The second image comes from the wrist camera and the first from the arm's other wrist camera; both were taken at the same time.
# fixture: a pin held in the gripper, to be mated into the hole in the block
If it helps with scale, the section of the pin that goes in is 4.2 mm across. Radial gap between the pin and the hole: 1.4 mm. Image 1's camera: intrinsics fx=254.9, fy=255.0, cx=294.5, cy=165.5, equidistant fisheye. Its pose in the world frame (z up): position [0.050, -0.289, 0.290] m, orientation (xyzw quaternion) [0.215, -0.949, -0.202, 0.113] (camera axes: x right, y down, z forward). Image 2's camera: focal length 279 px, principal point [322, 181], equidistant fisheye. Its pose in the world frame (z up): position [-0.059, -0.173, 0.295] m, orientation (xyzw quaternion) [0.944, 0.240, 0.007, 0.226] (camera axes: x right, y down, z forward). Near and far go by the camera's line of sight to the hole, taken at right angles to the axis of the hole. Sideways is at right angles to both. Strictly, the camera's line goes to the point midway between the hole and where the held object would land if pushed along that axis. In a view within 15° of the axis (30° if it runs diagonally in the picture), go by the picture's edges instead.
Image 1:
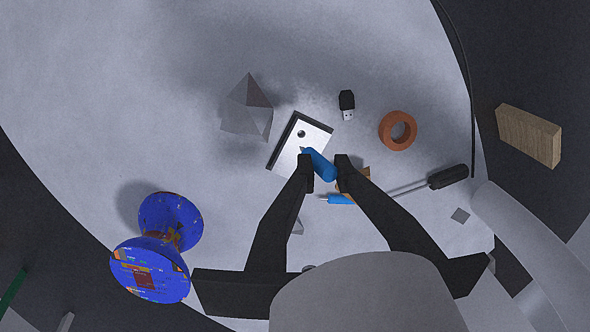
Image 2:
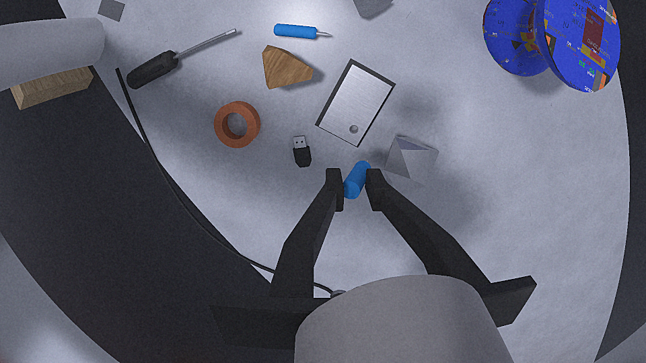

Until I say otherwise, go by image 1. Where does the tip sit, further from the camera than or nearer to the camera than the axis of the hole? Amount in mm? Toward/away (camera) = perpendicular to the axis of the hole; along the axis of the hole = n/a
12.2 mm nearer
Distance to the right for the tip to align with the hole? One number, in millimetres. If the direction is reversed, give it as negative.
6.1
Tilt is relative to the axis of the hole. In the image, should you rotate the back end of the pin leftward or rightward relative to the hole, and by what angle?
Leftward, 13°
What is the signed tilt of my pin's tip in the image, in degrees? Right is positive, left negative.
-13°
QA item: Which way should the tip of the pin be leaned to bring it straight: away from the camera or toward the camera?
The tip should be leaned 6° away from the camera.
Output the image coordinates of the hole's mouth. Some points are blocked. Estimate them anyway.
[301, 134]
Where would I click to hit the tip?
[299, 146]
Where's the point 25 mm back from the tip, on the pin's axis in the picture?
[312, 158]
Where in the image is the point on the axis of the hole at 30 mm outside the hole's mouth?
[306, 144]
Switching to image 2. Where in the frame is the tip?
[367, 160]
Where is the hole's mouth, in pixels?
[353, 129]
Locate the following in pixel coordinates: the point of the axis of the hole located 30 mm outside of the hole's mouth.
[354, 138]
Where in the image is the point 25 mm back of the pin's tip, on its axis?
[360, 172]
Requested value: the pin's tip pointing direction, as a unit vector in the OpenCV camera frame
[0.34, -0.40, 0.85]
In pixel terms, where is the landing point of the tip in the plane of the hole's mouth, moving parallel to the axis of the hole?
[364, 138]
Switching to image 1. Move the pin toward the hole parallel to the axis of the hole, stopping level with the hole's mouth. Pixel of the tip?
[291, 126]
